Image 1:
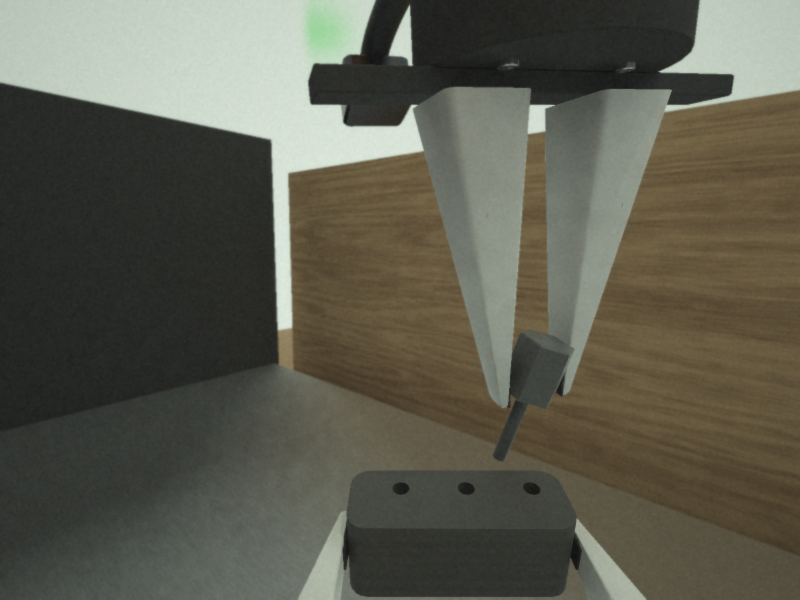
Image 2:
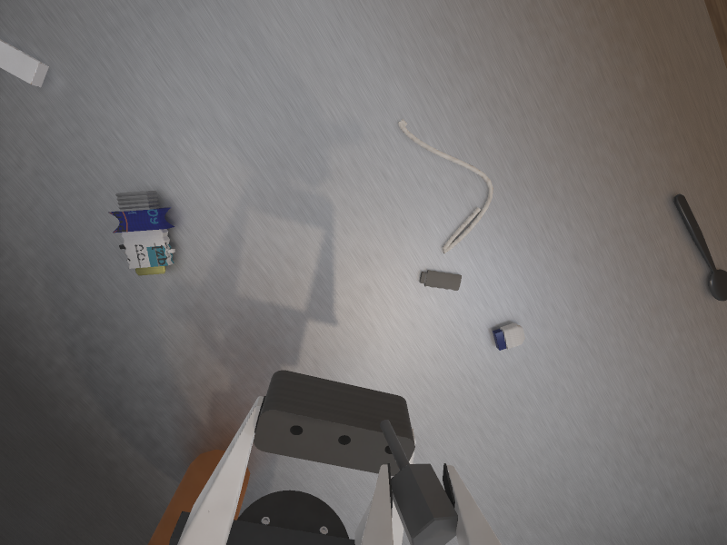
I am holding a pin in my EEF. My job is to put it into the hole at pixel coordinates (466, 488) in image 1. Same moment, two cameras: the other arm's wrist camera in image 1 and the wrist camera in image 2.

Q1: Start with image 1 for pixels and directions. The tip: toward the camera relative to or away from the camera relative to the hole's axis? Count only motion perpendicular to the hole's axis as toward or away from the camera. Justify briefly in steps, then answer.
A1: Image 1: tip at (498, 457), hole at (466, 488)
Image 2: tip at (384, 423), hole at (344, 440)
Let g be the gap along the axis, d the offset away from image 1's camera, and s the offset to the right in image 1
s ≈ 9.7 mm
In image 1 it looks 11.3 mm out along the axis: 0.75 g + 0.67 d - 0.03 s = 11.3
In image 2 it looks -6.2 mm out along the axis: 0.72 g - 0.61 d + 0.33 s = -6.2
Solving: g = 0.8 mm, d = 16.4 mm
Answer: away
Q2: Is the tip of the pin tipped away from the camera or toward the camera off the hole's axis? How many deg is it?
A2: toward, 5°
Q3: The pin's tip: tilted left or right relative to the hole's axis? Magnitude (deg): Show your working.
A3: Tip at (498, 457)
30 mm back along its center line: (530, 382)
If it were straight, that would be at (505, 379)
The difference has a component of 25.6 px right
At about 3.2 px/mm, that's 25.6 / 3.2 = 8.0 mm
Its back end leans asin(8.0 / 30) = 15° that way, so its tip points left
Answer: left, 15°
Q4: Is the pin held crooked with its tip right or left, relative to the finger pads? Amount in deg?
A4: left, 18°
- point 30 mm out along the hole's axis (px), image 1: (471, 405)
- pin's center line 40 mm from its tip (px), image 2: (428, 518)
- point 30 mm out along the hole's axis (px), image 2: (343, 508)
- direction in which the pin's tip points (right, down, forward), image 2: [-0.30, -0.41, 0.86]
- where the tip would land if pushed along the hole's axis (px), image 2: (384, 422)
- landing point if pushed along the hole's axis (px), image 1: (498, 459)
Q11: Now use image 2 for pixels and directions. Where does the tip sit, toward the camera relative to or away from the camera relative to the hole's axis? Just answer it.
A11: toward
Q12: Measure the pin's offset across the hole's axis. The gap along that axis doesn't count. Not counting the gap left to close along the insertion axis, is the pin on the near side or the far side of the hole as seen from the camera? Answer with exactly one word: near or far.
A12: near
